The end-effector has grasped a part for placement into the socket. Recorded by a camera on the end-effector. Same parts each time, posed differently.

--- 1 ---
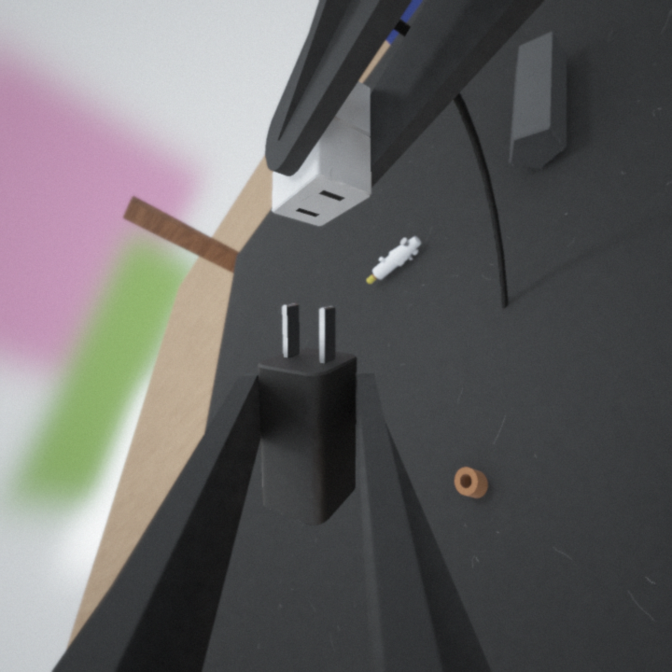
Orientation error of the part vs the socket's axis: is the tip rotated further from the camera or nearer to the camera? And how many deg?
18° nearer

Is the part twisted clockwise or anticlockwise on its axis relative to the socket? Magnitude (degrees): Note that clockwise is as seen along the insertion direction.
25° clockwise

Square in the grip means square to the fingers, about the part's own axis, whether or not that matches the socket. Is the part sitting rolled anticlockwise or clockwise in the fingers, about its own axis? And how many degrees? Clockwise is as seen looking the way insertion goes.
29° anticlockwise

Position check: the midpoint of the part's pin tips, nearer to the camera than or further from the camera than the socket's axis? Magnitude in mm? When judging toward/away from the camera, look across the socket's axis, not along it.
4.4 mm further

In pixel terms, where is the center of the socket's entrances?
(319, 204)

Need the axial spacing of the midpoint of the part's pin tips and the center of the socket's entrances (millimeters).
28.6

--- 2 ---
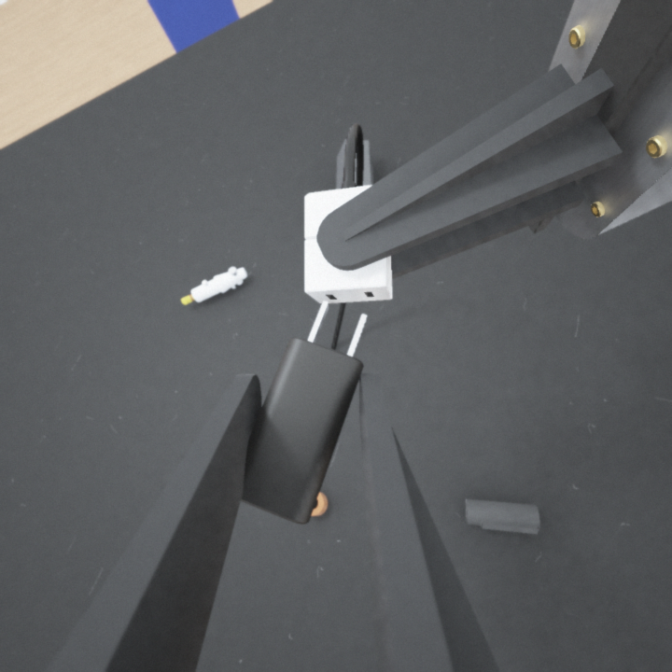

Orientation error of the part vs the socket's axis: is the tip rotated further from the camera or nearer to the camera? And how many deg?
8° further

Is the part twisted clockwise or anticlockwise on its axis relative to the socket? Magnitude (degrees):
13° clockwise

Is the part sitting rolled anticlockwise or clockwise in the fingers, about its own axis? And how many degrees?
1° clockwise

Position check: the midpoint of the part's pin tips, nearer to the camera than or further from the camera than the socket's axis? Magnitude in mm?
3.2 mm nearer

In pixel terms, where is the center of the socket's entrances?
(350, 295)

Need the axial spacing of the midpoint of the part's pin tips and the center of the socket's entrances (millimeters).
5.5

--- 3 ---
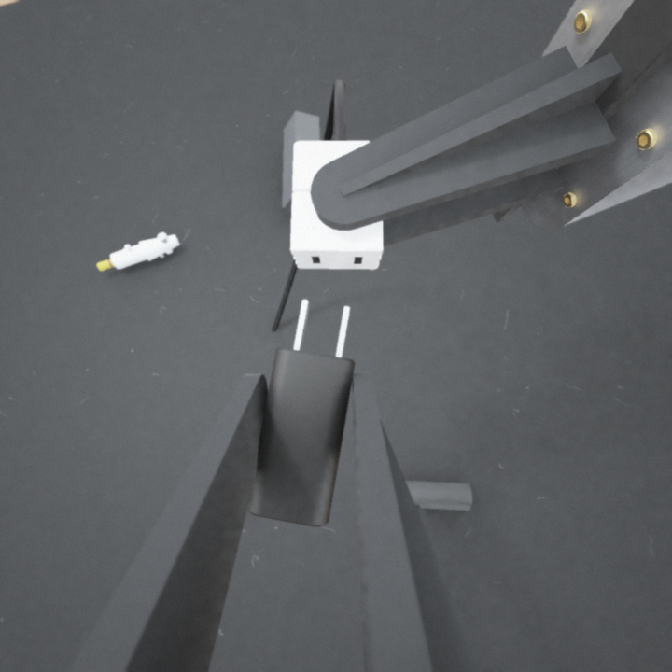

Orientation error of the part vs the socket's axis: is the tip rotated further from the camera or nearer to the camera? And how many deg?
1° nearer

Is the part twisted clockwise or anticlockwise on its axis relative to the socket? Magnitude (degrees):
0°

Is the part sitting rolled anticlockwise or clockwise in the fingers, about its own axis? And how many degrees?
0°

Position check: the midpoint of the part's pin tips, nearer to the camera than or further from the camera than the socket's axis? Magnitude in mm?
4.1 mm further

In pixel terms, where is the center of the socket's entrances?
(337, 260)

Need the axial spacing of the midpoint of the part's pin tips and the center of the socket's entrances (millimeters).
12.9

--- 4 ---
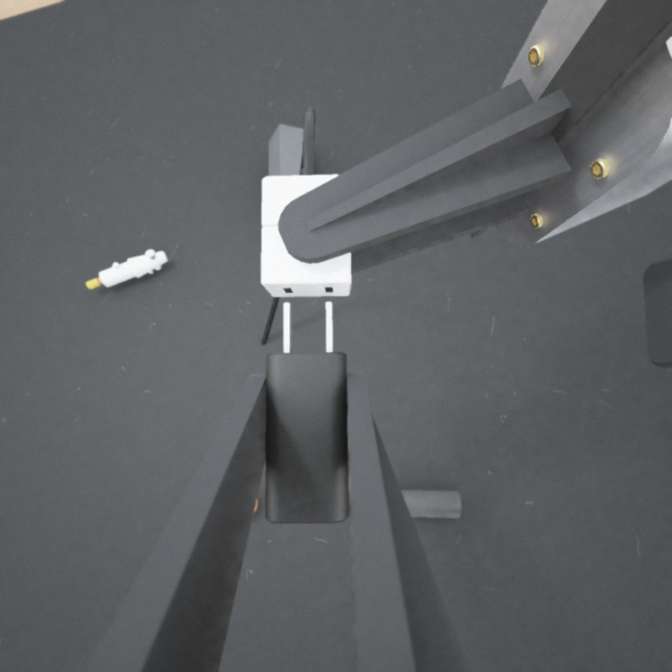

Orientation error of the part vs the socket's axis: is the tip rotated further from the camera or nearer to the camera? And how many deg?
0°

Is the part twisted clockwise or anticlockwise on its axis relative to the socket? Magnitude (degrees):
0°

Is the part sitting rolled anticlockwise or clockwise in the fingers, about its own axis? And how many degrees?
0°

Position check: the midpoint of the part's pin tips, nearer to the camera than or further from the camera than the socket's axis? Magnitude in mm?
0.0 mm

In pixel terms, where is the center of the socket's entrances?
(308, 290)

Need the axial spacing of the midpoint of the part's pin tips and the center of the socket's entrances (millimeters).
4.3

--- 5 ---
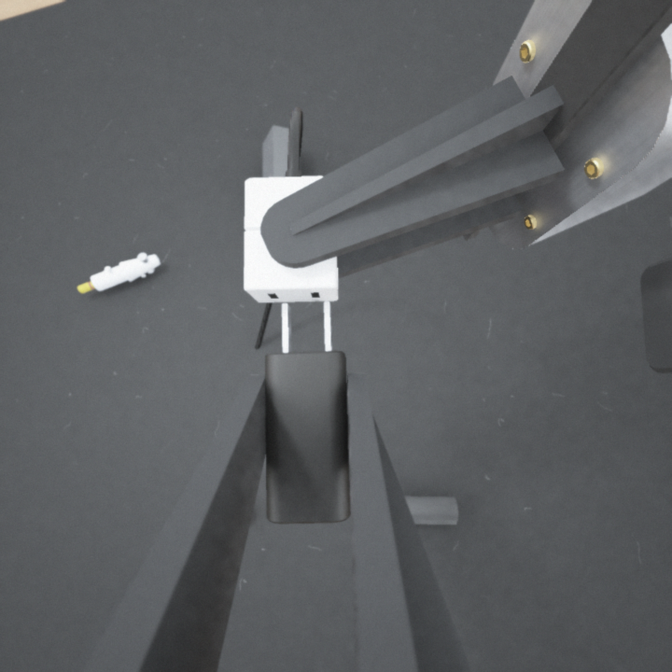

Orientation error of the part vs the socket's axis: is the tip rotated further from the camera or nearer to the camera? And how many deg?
1° further

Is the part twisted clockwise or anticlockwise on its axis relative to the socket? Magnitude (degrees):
2° anticlockwise

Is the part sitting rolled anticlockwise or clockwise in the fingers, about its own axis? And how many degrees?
2° anticlockwise

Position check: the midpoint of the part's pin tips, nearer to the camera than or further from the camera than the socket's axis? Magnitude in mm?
3.8 mm further

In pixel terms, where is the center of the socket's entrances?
(294, 295)

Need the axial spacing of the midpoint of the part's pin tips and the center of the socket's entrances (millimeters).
1.7

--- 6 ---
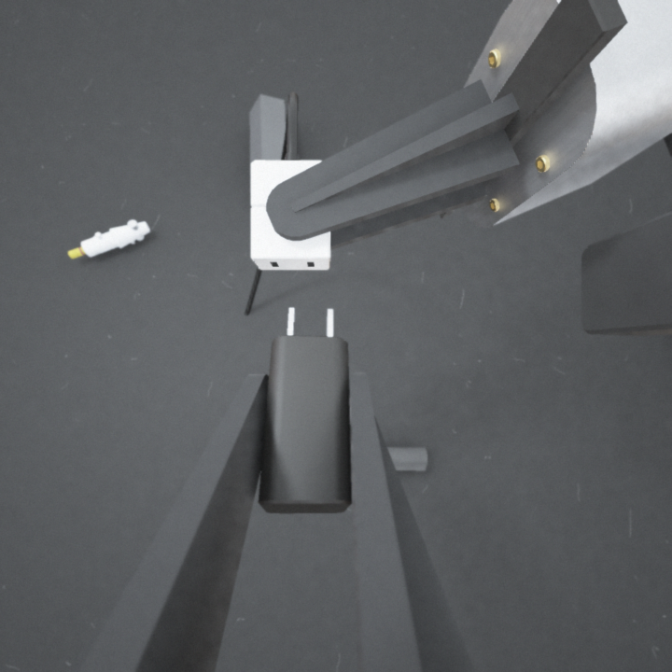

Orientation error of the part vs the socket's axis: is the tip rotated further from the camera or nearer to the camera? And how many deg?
27° further

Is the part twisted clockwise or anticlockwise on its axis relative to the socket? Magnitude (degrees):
3° clockwise

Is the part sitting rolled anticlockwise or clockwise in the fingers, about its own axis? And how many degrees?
6° clockwise

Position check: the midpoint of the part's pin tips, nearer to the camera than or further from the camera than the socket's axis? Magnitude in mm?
5.5 mm nearer

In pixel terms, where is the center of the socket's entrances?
(292, 264)

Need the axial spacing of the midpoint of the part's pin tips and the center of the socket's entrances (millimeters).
17.7

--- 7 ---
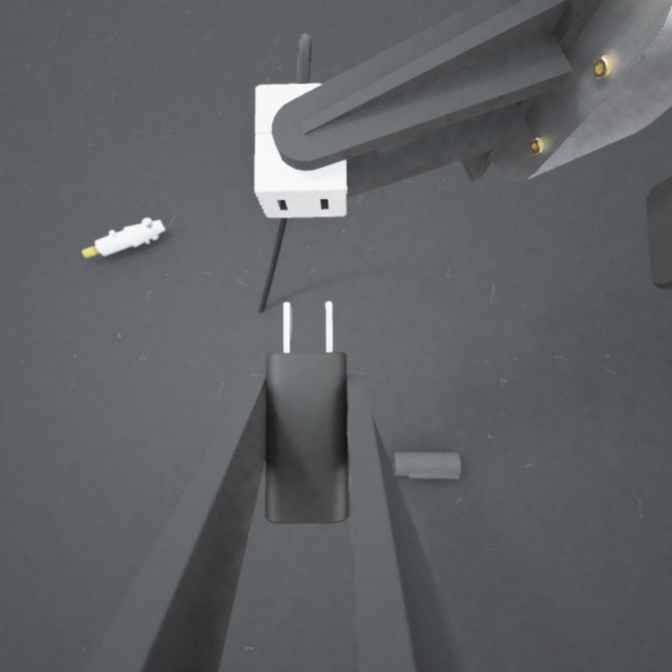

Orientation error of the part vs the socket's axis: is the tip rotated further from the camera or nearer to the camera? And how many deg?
0°

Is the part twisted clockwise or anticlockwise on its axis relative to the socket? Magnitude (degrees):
0°

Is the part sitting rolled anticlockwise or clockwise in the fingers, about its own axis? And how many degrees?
0°

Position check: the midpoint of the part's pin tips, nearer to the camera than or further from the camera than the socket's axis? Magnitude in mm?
5.7 mm further

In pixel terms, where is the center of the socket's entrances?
(303, 204)

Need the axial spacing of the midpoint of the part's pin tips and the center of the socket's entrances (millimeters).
29.3

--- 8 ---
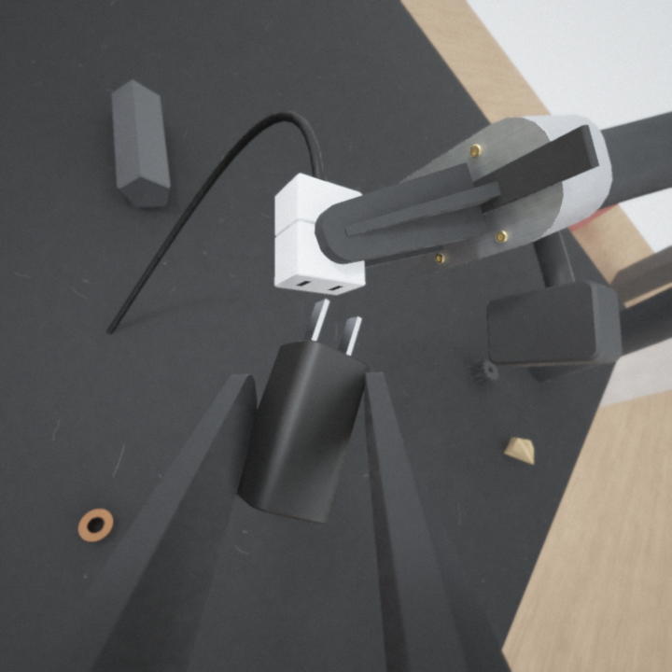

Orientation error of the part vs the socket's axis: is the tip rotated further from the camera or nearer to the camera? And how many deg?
10° further

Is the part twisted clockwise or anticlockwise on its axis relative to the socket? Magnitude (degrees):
3° anticlockwise

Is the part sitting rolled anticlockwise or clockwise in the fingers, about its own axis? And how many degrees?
34° clockwise

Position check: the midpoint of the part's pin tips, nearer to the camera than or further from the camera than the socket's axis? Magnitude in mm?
6.3 mm nearer

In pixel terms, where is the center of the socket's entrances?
(319, 286)

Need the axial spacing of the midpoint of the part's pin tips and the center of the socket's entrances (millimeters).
9.5
